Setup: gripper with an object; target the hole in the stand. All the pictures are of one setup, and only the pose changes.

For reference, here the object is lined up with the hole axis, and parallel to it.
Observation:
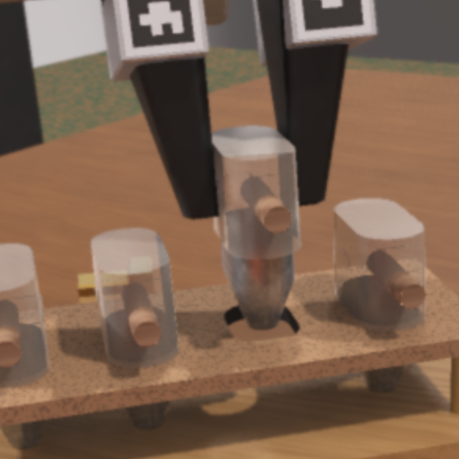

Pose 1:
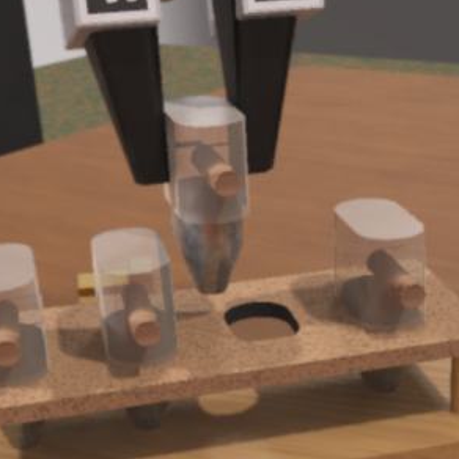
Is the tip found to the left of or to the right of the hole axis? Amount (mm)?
10.9 mm left
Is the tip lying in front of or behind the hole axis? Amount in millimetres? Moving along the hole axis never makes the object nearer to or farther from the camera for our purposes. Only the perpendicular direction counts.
9.7 mm behind
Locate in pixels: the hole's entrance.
(261, 321)
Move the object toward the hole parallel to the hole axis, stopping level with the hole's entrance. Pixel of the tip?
(211, 308)
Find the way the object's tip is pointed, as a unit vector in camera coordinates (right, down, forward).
[0.04, 0.91, 0.41]

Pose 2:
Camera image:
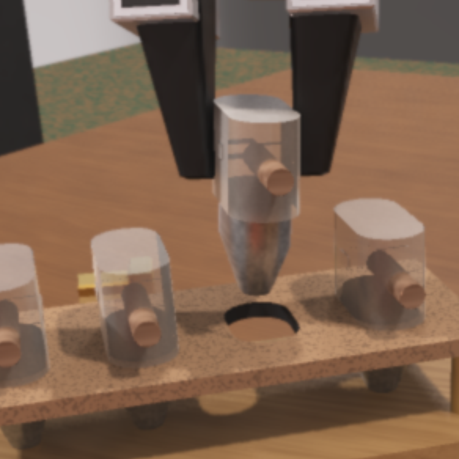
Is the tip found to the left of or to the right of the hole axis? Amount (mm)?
1.1 mm left
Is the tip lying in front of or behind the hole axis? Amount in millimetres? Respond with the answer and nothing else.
5.6 mm behind
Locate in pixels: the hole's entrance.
(261, 321)
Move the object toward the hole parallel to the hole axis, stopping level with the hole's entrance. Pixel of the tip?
(255, 312)
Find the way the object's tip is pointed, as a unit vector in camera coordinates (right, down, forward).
[0.00, 0.92, 0.40]

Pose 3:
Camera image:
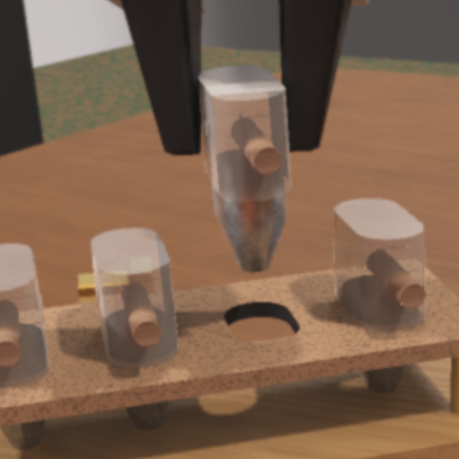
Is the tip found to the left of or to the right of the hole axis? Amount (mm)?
1.0 mm left
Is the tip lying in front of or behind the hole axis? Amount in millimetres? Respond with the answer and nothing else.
4.9 mm behind
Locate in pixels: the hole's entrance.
(261, 321)
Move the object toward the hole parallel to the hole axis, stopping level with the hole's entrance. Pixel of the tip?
(256, 313)
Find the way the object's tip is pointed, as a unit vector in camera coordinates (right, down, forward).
[0.07, 0.89, 0.45]

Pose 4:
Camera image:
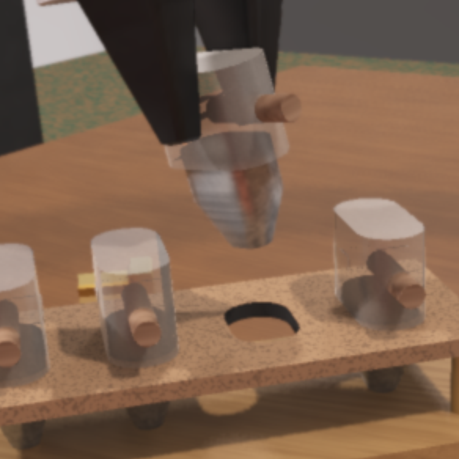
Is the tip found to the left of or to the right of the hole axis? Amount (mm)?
1.0 mm left
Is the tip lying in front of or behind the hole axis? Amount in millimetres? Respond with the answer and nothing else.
4.0 mm behind
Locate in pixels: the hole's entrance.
(261, 321)
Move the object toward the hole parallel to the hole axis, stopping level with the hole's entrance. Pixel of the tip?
(256, 314)
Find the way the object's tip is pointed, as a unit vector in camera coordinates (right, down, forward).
[0.26, 0.88, 0.41]

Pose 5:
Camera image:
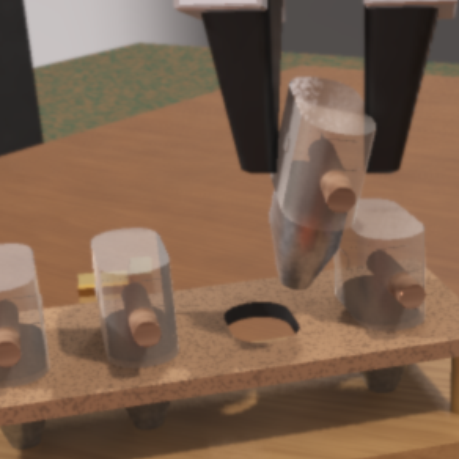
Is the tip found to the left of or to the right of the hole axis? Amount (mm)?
7.7 mm right
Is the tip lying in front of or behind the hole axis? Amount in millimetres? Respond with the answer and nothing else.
1.7 mm behind
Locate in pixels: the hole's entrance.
(261, 321)
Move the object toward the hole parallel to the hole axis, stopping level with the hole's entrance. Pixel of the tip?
(295, 316)
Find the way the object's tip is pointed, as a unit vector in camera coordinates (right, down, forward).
[-0.16, 0.83, 0.54]

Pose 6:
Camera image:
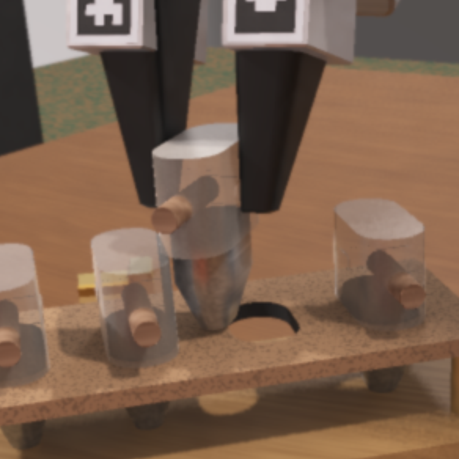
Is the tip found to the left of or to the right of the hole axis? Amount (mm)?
9.5 mm left
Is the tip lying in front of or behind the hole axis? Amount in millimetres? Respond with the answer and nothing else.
1.3 mm in front
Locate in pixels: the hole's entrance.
(261, 321)
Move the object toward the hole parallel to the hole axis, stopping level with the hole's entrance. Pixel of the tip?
(218, 326)
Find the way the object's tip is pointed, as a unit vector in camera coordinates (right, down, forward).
[0.07, 0.91, 0.40]

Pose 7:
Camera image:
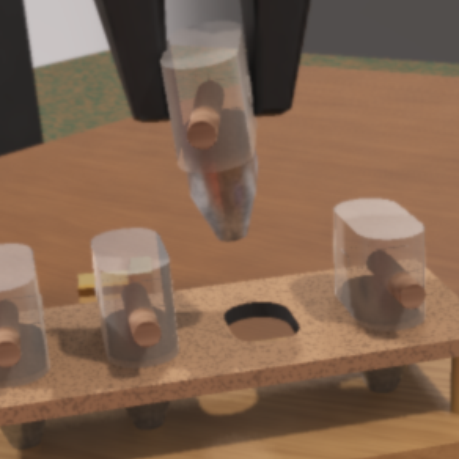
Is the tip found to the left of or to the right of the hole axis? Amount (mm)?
4.8 mm left
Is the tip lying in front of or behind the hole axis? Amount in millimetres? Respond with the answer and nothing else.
1.5 mm in front
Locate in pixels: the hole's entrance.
(261, 321)
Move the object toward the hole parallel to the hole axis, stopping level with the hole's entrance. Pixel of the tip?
(239, 325)
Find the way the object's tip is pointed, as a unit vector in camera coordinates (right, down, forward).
[0.15, 0.85, 0.51]
